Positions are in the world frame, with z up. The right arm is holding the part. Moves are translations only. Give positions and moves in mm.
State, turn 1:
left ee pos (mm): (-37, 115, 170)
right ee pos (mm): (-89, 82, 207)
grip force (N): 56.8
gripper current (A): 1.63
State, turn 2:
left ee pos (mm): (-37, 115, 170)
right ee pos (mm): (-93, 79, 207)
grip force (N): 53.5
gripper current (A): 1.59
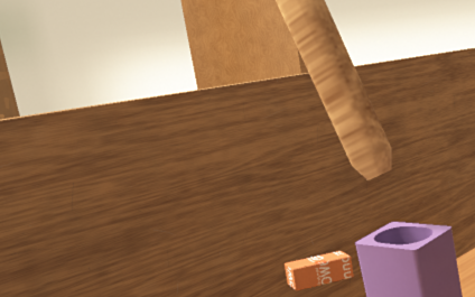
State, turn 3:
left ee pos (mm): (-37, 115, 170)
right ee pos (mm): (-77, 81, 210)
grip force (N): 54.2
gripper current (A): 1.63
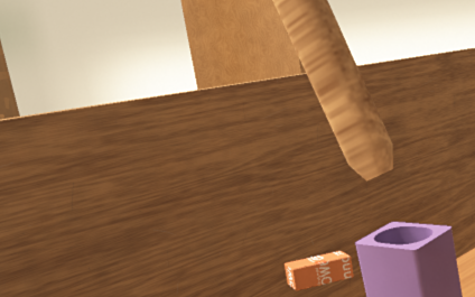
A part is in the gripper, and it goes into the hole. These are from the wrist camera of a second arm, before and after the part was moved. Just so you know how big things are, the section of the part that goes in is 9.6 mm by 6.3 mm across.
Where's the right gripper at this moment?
(-77, 81, 210)
